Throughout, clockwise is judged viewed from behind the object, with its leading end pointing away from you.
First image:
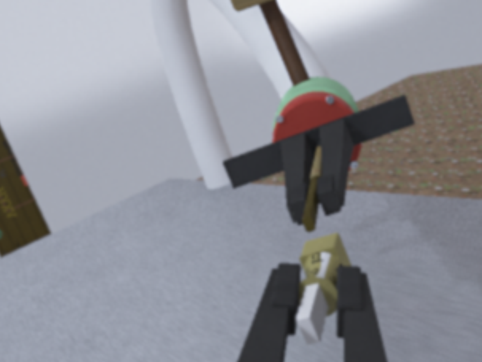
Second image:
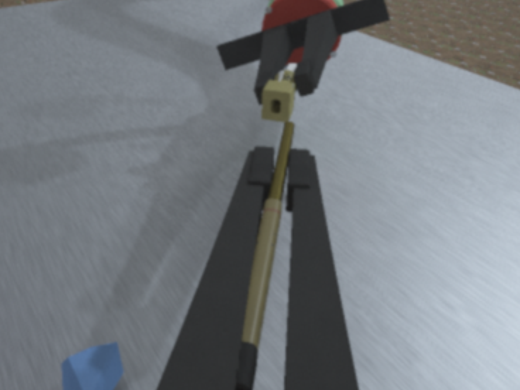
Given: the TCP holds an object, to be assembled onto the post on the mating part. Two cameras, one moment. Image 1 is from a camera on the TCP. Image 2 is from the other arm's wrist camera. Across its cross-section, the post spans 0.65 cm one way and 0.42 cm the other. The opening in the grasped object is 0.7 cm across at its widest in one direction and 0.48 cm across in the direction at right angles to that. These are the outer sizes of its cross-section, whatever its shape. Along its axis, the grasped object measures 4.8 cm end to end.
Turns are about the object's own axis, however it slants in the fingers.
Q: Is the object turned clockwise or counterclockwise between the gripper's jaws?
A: counterclockwise
